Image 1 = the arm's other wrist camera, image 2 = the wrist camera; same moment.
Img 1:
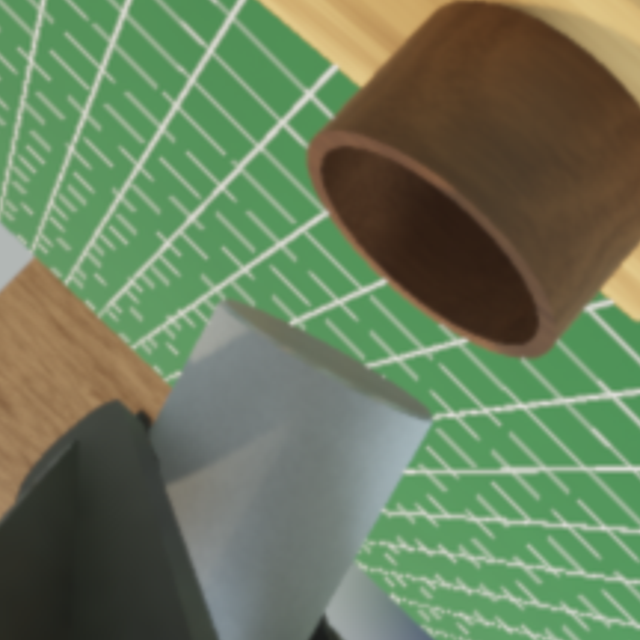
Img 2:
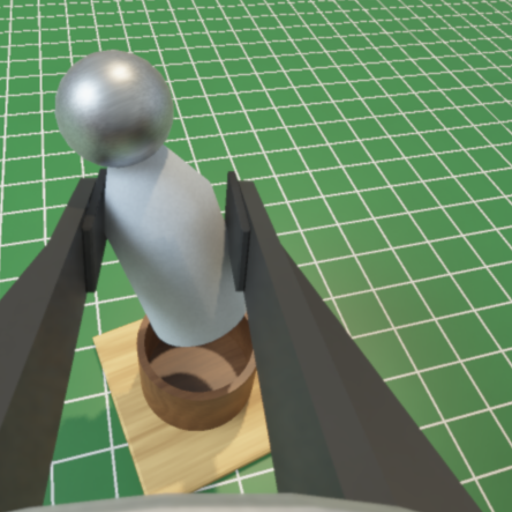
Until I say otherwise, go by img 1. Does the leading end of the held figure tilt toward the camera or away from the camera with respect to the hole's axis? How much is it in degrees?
21 degrees toward
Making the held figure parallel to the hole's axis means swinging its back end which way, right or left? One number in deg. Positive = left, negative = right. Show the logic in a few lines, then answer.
Leading end at (328, 355)
20 mm back along its center line: (242, 509)
If it were straight, that would be at (208, 488)
The difference has a component of 40.4 px right
At about 9.05 px/mm, that's 40.4 / 9.05 = 4.5 mm
Its back end leans asin(4.5 / 20) = 13° that way, so its leading end points left
=> 13
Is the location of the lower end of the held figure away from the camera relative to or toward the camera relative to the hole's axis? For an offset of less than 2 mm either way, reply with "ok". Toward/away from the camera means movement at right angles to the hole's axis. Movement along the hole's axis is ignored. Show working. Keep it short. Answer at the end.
Img 1: leading end at (328, 355), hole at (425, 248)
Img 2: leading end at (201, 307), hole at (199, 339)
Let g be the gap along the axis, d the offset away from img 1's camera, and s the offset to the right in img 1
s ≈ -0.1 mm
In img 1 it looks 16.0 mm out along the axis: 0.93 g + 0.36 d = 16.0
In img 2 it looks 8.1 mm out along the axis: 0.49 g + 0.8 d - 0.35 s = 8.1
Solving: g = 17.4 mm, d = -0.6 mm
=> ok
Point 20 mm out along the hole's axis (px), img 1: (312, 374)
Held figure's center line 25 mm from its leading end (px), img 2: (170, 234)
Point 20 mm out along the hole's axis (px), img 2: (201, 300)
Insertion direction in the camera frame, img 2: [-0.07, 0.70, 0.71]
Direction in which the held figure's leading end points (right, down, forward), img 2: [0.28, 0.82, 0.50]
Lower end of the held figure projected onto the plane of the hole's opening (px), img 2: (200, 340)
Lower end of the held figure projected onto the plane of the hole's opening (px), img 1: (425, 247)
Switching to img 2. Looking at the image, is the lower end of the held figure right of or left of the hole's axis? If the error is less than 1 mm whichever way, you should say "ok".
ok
